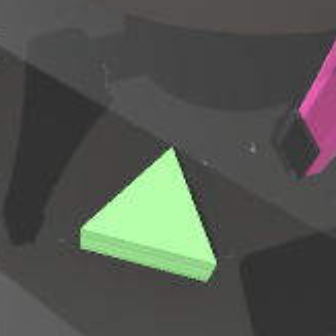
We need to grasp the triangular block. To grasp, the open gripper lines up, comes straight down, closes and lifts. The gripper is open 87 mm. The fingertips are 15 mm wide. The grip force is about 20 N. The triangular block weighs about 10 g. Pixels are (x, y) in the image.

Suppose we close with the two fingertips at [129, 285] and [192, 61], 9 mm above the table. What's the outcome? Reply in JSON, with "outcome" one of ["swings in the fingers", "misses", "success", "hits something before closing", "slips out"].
{"outcome": "success"}
